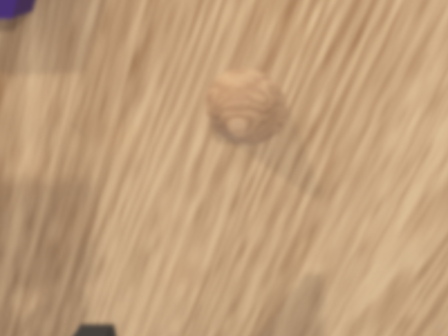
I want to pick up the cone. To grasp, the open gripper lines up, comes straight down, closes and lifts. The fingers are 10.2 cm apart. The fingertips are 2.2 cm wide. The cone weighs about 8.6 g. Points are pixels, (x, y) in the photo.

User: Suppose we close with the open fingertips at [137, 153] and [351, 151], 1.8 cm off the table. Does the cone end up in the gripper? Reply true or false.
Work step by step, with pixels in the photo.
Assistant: Way in: clear.
The fingers overlap it by 0.7 cm from their tips.
They meet a corner or a slope.
That's too steep for friction to hold.
Answer: false
